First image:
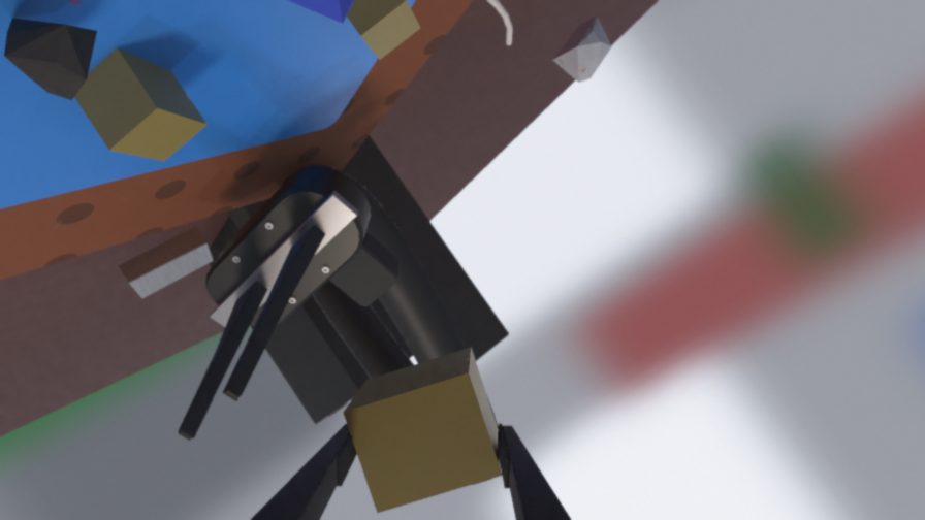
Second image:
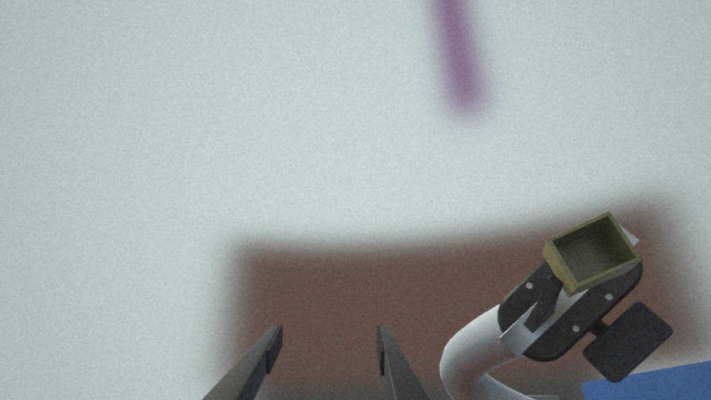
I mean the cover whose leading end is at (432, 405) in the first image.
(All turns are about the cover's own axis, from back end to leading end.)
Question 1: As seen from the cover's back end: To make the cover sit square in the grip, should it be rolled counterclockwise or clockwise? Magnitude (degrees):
19° clockwise
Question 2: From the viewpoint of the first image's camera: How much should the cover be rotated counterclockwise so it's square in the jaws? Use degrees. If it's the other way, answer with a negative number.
-19
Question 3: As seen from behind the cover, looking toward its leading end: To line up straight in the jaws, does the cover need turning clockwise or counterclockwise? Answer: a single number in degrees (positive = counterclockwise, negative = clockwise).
-19
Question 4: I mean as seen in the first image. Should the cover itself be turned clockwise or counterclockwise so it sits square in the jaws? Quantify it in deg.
19° clockwise
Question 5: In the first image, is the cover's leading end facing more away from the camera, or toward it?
Away
